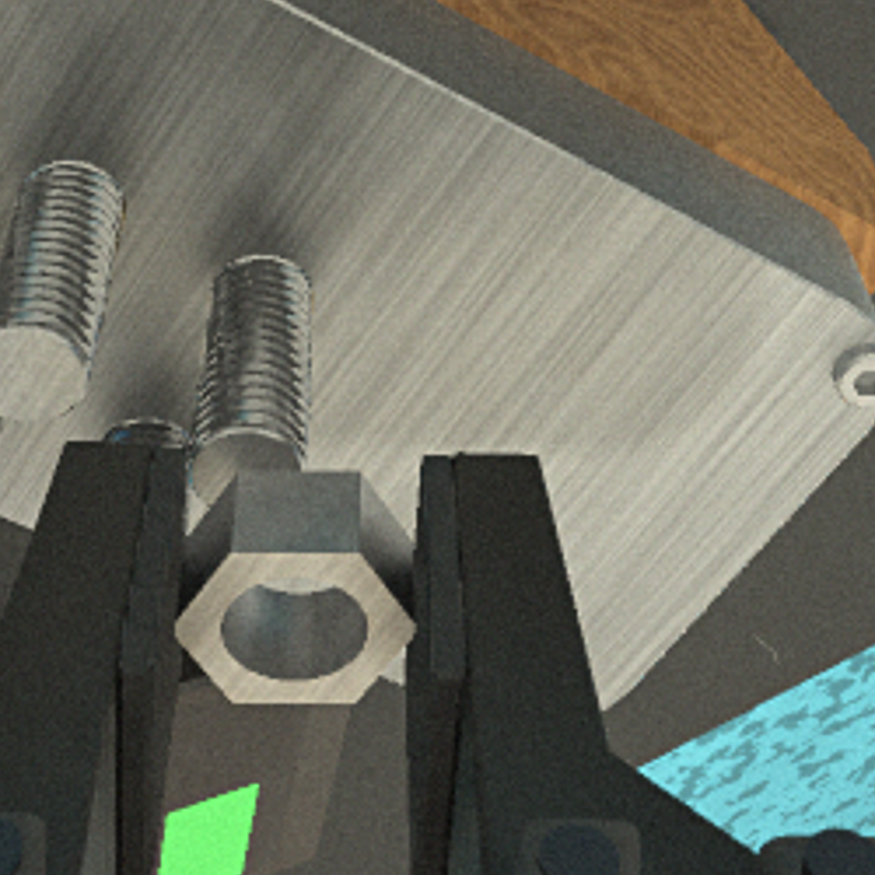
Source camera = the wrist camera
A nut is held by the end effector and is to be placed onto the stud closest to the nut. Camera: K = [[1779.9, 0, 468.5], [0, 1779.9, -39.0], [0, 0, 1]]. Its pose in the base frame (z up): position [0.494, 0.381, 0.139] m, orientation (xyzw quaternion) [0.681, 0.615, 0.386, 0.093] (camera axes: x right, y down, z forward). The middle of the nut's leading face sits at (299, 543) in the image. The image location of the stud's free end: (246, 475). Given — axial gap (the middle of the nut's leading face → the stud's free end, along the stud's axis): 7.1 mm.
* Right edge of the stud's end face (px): (305, 477)
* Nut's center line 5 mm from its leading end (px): (296, 593)
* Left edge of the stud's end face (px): (187, 472)
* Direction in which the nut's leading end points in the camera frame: [-0.04, -0.47, 0.88]
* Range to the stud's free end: 15.3 cm

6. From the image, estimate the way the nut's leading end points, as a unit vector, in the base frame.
[0.20, 0.37, -0.91]

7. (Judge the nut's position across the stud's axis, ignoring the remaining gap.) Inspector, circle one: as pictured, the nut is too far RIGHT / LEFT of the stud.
Right

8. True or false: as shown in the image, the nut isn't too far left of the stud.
True

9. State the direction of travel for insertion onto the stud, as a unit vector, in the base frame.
[0.24, 0.37, -0.90]

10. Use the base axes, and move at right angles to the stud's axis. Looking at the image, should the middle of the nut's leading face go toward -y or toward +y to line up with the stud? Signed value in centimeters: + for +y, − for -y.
-0.42

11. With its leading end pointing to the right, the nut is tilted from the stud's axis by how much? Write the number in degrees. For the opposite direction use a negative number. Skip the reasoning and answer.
0.1

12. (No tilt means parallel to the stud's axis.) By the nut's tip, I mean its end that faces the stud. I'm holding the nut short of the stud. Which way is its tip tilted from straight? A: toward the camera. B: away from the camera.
A
